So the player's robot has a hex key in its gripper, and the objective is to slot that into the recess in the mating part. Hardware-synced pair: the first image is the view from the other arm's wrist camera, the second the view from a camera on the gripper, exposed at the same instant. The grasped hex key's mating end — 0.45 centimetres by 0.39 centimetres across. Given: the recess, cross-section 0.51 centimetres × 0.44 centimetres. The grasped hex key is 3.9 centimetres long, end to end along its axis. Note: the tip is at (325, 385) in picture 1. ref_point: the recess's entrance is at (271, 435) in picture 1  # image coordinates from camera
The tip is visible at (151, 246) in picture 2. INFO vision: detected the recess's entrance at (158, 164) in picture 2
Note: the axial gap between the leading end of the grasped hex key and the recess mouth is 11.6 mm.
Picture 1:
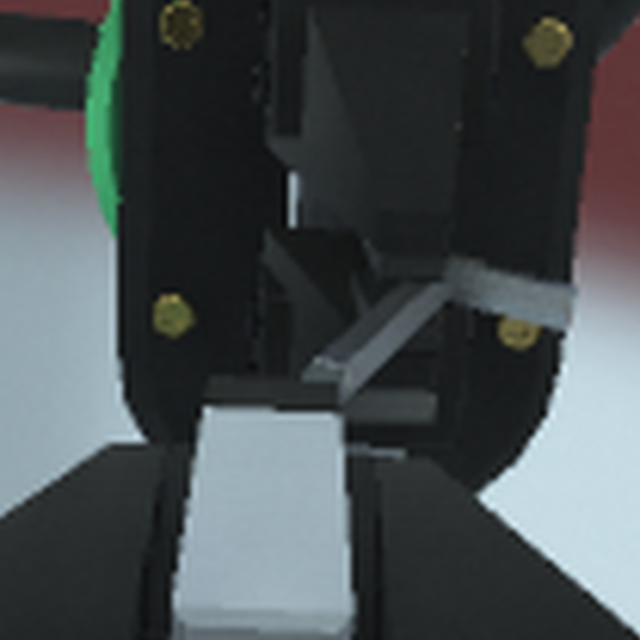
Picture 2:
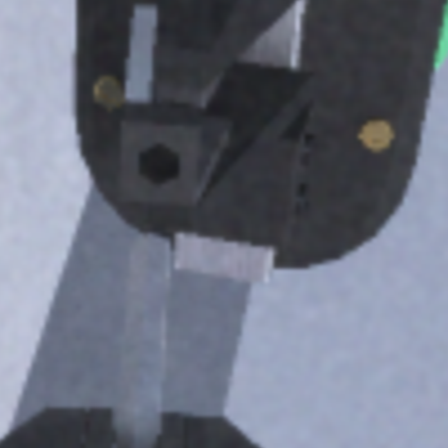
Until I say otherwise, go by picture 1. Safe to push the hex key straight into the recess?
Not yet. Tilt the hex key's rear end 18 degrees left, pivoting on its tip. Roll it 7 degrees clockwise, as seen from its rear end. Shift the hex key 4.0 mm left. Then push it straight in.
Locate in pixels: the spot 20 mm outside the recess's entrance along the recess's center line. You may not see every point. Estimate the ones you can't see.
(275, 356)
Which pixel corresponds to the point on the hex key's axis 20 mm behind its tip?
(394, 320)
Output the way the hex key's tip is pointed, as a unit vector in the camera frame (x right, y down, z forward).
[-0.30, 0.37, -0.88]
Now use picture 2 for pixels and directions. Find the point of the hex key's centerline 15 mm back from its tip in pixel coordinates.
(143, 356)
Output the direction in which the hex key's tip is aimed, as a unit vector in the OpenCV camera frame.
[0.02, -0.83, 0.56]
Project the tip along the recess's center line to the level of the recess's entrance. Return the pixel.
(154, 198)
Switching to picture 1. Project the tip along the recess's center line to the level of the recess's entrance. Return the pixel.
(327, 434)
